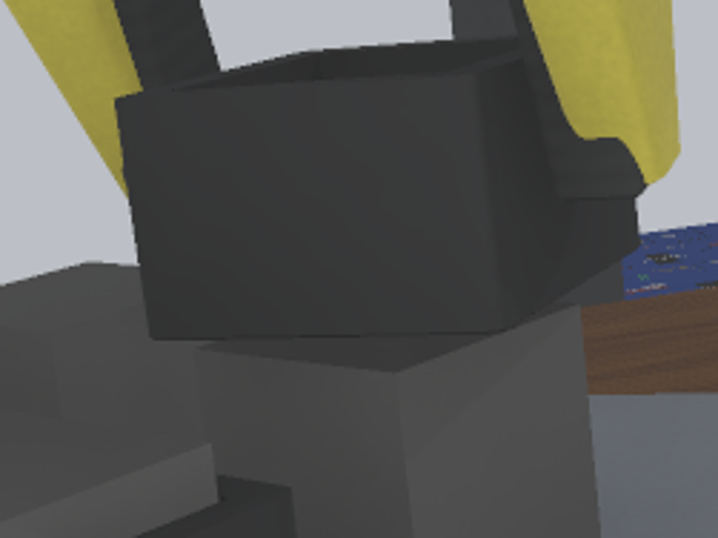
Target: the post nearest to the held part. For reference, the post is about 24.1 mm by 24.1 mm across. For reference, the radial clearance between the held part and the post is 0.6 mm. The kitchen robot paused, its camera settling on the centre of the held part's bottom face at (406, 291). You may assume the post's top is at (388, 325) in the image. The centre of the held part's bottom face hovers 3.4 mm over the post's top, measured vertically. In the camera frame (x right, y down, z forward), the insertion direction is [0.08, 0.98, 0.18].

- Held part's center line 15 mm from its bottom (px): (385, 120)
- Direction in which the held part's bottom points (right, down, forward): [0.11, 0.98, 0.16]
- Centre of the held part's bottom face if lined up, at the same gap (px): (384, 288)
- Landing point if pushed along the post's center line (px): (411, 329)
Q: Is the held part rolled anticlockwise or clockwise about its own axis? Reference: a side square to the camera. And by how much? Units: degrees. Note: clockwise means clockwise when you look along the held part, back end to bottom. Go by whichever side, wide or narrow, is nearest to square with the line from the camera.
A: Clockwise, 28°
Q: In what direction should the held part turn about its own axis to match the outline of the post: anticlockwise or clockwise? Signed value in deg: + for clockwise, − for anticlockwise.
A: +16
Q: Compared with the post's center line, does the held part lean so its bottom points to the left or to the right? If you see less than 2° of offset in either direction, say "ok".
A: ok
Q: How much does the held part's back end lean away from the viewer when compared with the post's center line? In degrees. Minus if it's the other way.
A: +1
